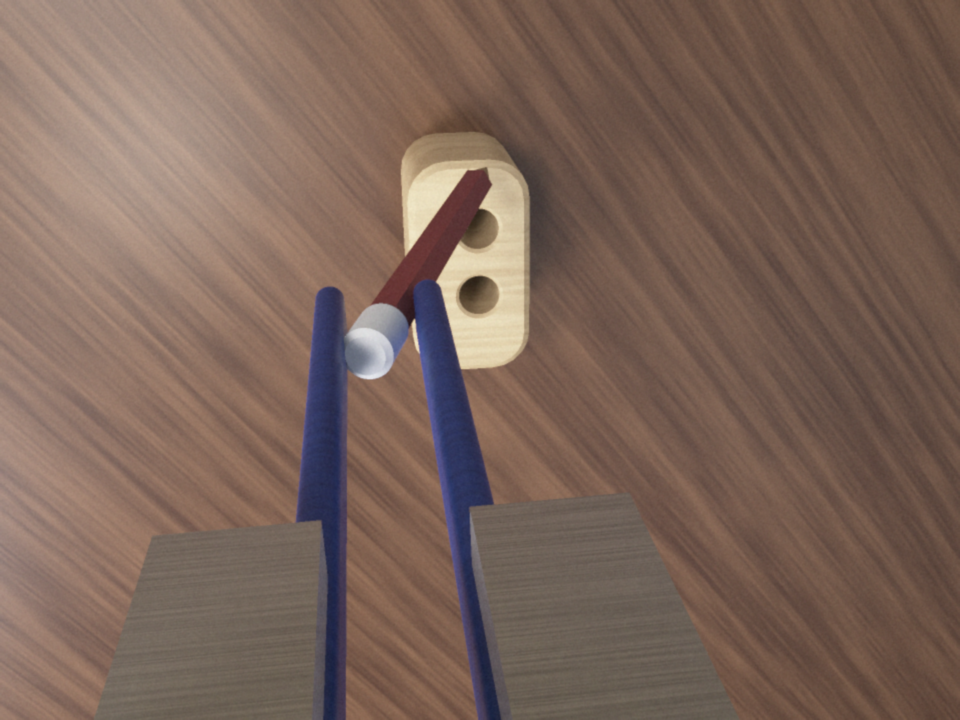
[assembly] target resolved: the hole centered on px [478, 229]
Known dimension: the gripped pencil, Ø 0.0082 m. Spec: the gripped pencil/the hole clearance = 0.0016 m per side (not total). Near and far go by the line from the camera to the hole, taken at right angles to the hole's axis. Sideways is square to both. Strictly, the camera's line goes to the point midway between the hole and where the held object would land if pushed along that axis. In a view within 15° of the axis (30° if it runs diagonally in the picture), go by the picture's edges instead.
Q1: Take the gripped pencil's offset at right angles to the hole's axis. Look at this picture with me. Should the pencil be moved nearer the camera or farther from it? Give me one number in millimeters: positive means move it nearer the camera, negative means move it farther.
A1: -14.8 mm

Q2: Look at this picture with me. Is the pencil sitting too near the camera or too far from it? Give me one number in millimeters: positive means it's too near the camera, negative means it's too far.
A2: +14.8 mm

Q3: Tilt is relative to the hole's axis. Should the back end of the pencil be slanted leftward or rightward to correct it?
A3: It should be slanted rightward.

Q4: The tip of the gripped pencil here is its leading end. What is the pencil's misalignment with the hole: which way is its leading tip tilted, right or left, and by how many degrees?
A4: Right, 14 degrees

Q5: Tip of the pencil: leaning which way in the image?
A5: Right

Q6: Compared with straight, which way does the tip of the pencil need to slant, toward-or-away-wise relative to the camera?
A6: Toward the camera

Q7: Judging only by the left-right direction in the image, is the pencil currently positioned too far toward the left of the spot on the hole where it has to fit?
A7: No
